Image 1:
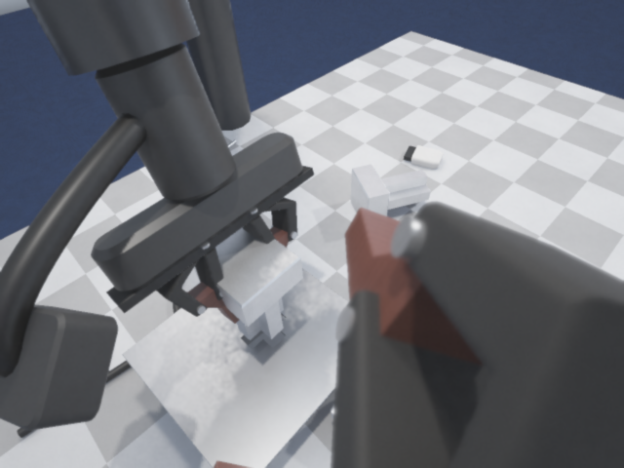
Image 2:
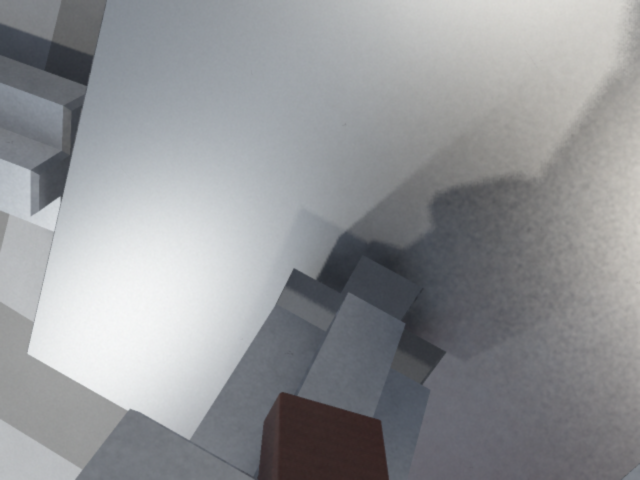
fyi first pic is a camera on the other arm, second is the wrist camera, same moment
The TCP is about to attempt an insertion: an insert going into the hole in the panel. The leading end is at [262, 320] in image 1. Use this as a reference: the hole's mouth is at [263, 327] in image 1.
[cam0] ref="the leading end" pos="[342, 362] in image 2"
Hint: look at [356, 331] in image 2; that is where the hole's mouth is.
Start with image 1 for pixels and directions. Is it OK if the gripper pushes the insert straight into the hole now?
Yes. It's lined up and straight, so push it straight in.
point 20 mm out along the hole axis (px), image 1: [259, 313]
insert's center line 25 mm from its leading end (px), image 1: [257, 301]
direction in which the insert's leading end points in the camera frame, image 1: [0.03, 0.67, 0.74]
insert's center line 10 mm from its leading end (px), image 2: [327, 397]
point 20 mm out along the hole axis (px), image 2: [327, 398]
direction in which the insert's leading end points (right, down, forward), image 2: [0.31, -0.47, 0.83]
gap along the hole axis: 9.8 mm
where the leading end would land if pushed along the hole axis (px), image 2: [355, 331]
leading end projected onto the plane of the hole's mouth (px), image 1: [263, 327]
